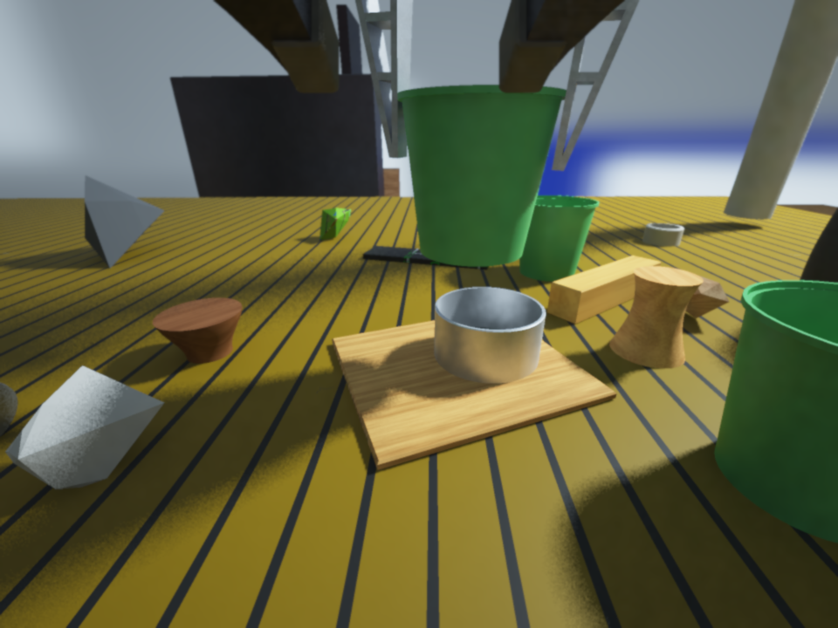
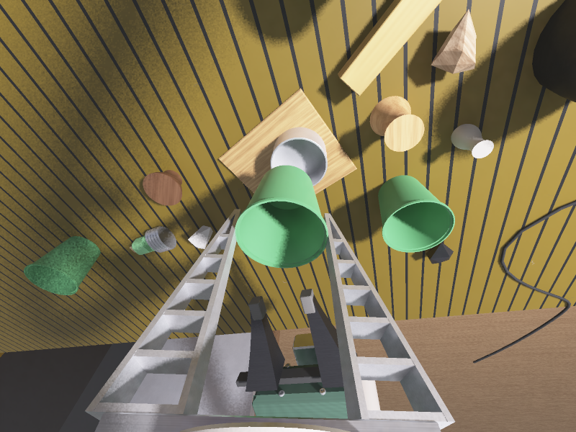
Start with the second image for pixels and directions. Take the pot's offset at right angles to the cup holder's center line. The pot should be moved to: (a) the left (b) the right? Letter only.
b
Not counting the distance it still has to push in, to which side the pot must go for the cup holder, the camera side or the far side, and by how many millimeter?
To the camera side, 7.8 mm.
